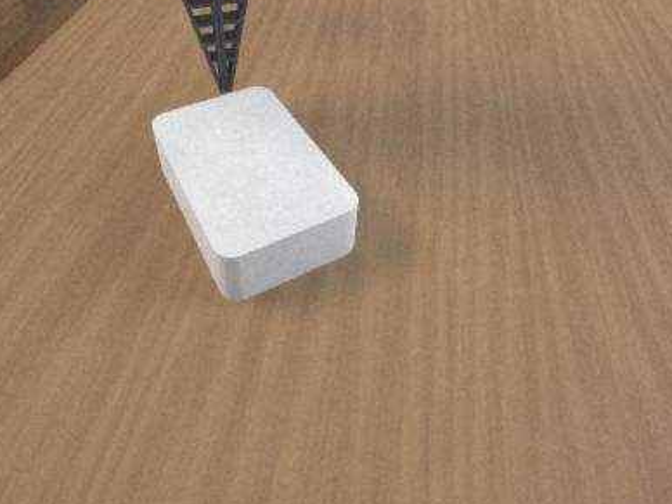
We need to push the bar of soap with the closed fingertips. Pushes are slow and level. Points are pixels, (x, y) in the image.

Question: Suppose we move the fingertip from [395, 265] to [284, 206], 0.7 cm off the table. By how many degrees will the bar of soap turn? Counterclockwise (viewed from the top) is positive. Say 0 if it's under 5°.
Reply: 0
